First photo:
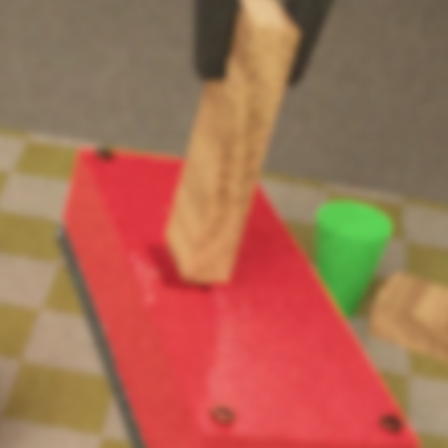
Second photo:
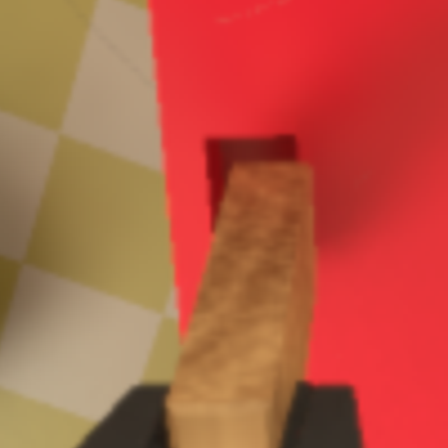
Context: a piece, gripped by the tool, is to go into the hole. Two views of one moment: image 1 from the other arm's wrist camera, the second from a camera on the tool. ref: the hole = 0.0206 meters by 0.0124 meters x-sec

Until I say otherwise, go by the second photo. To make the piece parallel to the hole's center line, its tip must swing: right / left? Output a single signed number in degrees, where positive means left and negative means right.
+1.3
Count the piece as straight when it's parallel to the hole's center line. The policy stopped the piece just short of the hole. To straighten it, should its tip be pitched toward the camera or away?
Its tip should be pitched away from the camera.
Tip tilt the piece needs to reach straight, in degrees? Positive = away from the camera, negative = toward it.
+2.3°
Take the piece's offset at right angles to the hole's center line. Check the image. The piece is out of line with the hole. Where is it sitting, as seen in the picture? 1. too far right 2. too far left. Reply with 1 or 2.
1
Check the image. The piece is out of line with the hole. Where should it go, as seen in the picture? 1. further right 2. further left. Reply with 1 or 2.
2
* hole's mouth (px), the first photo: (178, 267)
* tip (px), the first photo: (194, 261)
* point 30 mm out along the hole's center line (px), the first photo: (211, 154)
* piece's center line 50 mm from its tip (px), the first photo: (248, 69)
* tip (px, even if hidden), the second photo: (276, 223)
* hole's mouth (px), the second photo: (255, 207)
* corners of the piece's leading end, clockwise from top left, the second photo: (240, 167), (304, 166), (311, 278), (249, 279)
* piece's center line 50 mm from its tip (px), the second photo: (240, 411)
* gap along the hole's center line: 2.9 mm
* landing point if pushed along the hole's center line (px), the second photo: (277, 216)
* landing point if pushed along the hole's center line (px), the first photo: (191, 272)
